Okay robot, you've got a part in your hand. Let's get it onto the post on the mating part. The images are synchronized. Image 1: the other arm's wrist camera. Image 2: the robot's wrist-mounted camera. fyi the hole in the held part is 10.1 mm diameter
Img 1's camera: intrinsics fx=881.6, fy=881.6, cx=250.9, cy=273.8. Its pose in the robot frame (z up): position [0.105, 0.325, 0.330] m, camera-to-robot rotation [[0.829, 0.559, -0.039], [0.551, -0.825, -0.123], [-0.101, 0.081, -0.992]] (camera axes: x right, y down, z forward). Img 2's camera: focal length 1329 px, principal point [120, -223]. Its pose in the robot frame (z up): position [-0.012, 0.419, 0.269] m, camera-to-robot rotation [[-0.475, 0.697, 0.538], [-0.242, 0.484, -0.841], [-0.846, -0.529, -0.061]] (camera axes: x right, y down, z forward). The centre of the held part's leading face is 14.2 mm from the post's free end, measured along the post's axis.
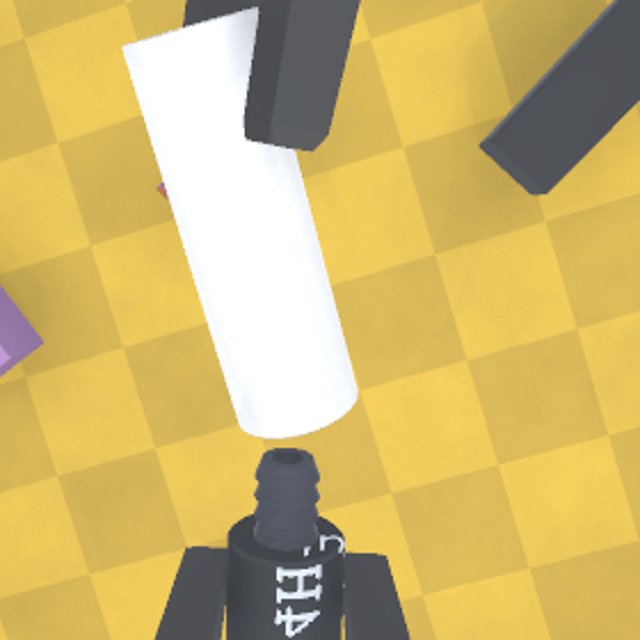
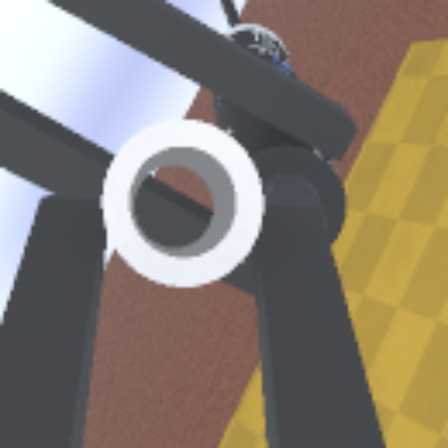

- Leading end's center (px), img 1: [298, 406]
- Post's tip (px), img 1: [287, 457]
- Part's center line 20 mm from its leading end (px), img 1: [255, 256]
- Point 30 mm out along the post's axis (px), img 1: [292, 255]
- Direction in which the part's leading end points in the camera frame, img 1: [0.27, 0.92, 0.29]
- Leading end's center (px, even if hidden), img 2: [173, 206]
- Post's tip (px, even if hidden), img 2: [294, 233]
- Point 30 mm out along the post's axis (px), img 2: [317, 318]
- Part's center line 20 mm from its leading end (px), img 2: [176, 204]
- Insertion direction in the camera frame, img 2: [0.04, 0.02, 1.00]
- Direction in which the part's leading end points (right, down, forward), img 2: [0.02, 0.32, 0.95]
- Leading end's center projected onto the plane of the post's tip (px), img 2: [174, 175]
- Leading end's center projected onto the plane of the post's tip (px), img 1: [295, 514]
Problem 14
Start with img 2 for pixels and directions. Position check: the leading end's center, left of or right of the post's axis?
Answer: Left
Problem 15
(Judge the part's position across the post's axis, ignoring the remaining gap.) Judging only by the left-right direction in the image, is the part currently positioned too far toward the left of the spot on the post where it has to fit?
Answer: Yes
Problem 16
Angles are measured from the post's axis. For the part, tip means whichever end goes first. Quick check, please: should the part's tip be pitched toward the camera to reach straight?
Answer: Yes
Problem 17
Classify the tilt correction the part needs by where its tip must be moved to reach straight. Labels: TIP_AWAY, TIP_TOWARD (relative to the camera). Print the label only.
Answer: TIP_TOWARD
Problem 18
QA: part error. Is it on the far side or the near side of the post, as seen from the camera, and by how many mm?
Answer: Near side, 10.1 mm
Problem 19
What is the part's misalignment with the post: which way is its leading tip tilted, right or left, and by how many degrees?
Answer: Left, 3.5 degrees
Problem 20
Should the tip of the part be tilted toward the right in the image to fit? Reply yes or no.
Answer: yes
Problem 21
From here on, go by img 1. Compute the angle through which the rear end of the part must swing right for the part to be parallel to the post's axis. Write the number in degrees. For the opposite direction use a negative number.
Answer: 15.9
